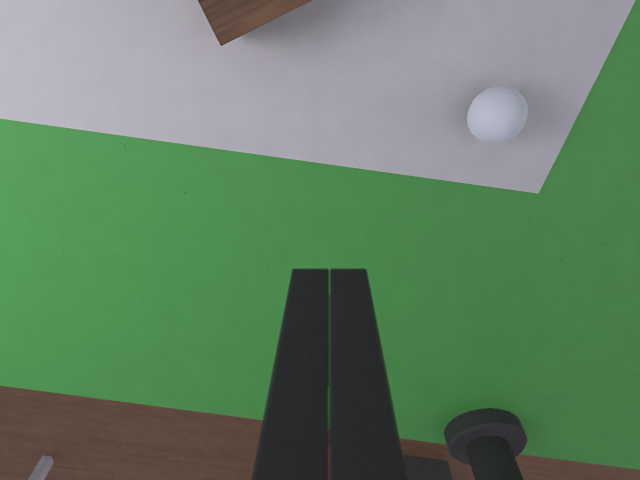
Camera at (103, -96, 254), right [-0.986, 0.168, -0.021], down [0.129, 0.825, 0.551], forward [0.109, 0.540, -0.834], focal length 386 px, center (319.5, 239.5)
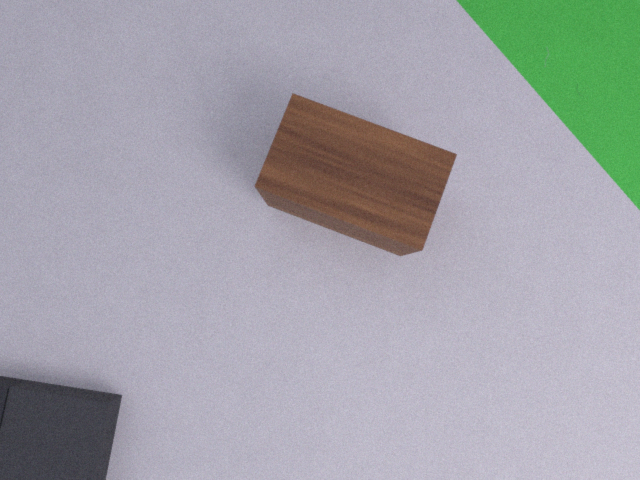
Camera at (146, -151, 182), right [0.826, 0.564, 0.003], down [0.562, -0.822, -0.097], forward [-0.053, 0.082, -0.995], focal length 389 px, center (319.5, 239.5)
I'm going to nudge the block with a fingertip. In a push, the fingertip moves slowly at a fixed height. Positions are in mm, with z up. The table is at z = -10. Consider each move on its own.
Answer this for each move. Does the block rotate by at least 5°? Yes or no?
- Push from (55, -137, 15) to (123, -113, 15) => No
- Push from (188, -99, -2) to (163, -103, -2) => No
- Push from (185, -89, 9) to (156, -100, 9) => No
